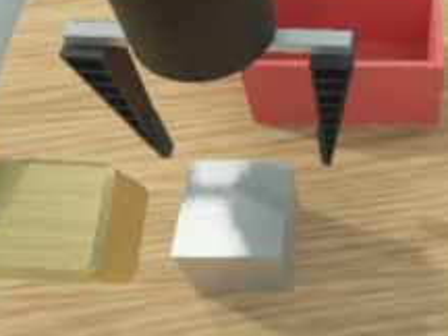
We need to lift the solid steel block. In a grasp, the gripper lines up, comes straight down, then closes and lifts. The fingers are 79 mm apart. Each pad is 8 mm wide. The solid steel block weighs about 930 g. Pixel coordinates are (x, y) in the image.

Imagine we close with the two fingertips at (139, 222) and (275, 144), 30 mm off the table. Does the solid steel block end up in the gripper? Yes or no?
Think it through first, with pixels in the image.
Way in: clear.
The fingers overlap it by 17 mm from their tips.
They meet a corner or a slope.
That's too steep for friction to hold.
Answer: No
